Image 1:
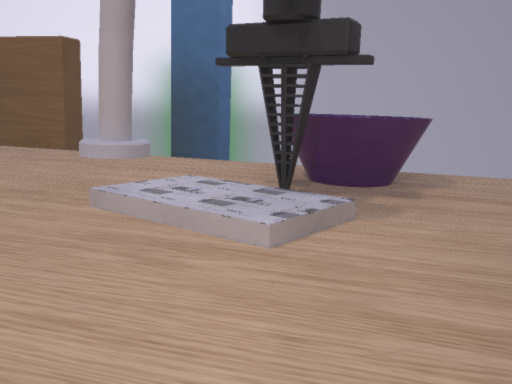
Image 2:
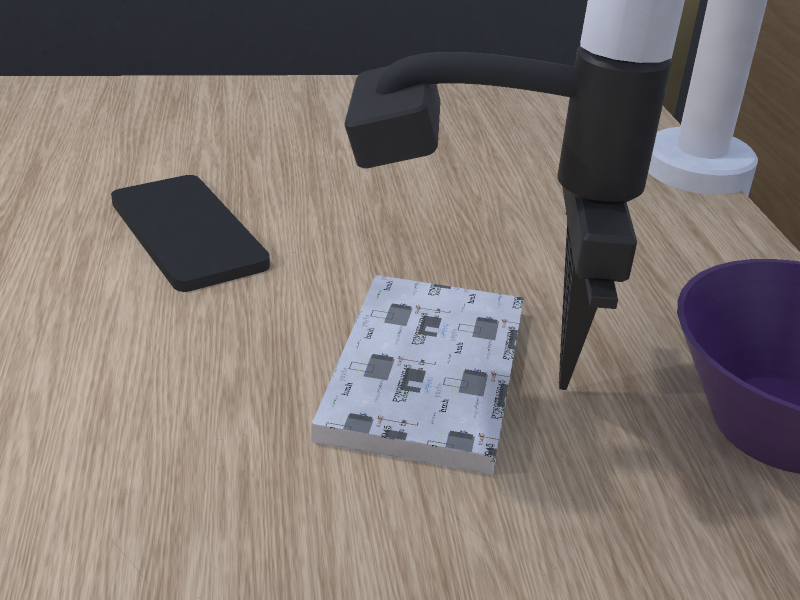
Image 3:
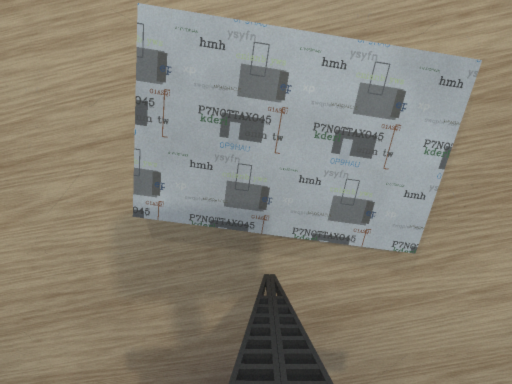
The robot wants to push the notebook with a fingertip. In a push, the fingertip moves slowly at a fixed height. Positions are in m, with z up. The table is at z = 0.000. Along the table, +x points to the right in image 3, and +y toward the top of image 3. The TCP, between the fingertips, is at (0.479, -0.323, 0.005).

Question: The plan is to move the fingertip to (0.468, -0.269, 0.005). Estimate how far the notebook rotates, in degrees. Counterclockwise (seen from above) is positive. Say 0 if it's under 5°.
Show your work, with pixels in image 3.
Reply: The push goes from (269, 277) to (249, 187).
In image 3, it goes mostly up.
The center of mass is at (292, 142).
The push's line passes left of the center of mass.
Pushing up, left of the center of mass, turns it clockwise.
Answer: -11
